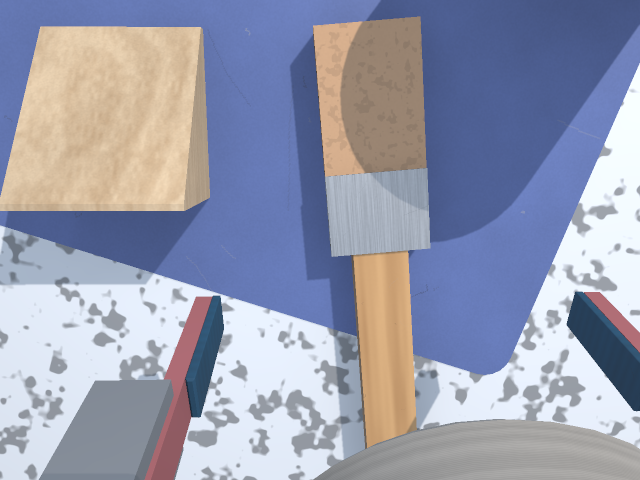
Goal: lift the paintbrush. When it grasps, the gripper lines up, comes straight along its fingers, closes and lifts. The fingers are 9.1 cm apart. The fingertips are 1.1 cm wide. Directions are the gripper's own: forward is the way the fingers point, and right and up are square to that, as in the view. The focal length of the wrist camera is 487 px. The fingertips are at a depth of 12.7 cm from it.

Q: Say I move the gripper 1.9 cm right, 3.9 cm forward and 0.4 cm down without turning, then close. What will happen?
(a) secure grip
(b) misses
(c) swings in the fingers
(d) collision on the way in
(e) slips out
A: a

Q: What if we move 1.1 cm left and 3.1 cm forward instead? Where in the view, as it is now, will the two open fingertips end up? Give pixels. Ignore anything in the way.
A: (204, 256) and (489, 253)

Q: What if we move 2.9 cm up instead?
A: (211, 208) and (597, 205)

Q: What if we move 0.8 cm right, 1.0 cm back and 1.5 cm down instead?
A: (253, 382) and (605, 377)

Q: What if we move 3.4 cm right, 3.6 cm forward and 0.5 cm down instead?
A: (345, 259) and (616, 256)

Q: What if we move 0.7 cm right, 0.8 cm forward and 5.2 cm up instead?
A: (239, 101) and (635, 99)
